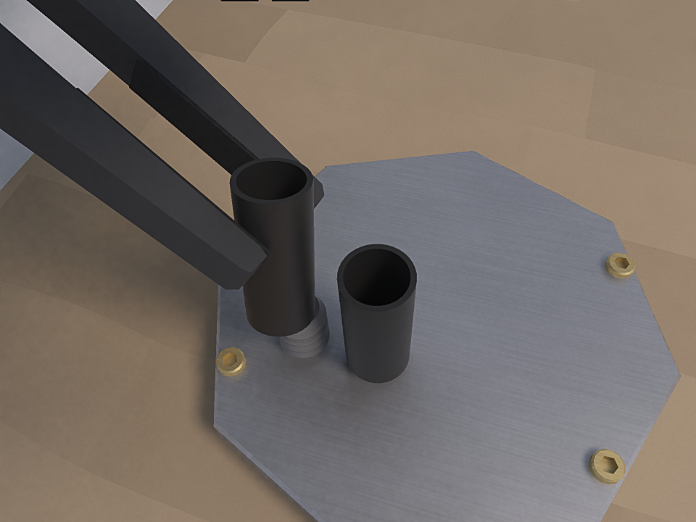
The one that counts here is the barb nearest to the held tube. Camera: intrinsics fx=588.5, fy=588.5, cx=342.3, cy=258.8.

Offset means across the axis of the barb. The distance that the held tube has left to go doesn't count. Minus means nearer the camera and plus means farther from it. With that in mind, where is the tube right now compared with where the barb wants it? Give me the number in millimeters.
-1.2 mm

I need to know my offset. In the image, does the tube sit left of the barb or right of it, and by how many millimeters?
Left of it, 3.7 mm

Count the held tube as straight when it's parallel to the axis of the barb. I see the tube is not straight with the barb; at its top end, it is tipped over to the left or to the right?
It is tipped to the right.

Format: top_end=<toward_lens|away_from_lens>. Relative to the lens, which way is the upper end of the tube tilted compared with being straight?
top_end=away_from_lens

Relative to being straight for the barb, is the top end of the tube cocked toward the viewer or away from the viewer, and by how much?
Away from the viewer, 13.5°
